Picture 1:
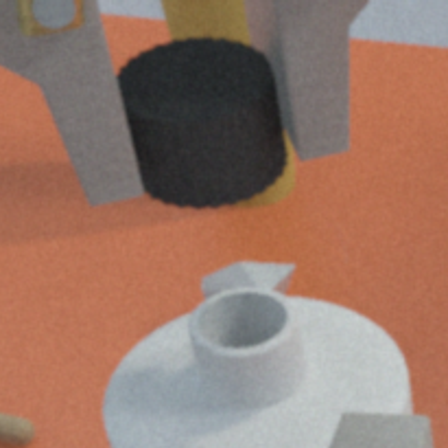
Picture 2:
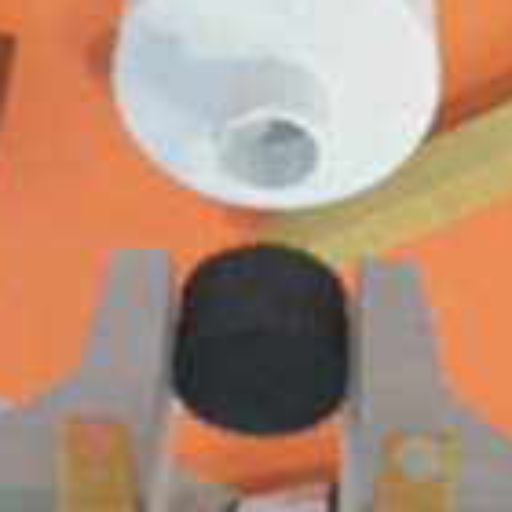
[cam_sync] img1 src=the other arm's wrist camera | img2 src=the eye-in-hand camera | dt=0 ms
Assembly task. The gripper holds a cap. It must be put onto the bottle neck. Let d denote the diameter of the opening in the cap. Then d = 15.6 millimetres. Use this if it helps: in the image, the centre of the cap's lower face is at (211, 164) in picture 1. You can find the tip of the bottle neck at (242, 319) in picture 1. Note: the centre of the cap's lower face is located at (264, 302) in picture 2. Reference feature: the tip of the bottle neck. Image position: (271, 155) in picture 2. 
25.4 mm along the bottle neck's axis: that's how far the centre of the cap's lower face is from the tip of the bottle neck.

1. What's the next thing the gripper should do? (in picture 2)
It's lined up and straight, so slide it straight on.

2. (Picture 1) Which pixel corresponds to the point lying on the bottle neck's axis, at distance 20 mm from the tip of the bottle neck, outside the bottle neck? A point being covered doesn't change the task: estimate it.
(218, 199)

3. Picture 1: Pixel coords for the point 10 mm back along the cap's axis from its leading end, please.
(197, 95)

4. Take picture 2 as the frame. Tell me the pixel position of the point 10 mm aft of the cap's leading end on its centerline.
(260, 368)

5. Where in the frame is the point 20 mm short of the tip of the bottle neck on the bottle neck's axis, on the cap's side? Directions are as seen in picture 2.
(266, 268)

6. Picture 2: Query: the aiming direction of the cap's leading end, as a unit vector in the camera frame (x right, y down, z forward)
[0.04, -0.78, 0.63]

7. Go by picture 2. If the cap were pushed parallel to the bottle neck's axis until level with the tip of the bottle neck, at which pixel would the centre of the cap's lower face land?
(271, 154)

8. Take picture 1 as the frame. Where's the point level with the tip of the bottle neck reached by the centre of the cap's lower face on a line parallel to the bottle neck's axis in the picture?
(242, 319)
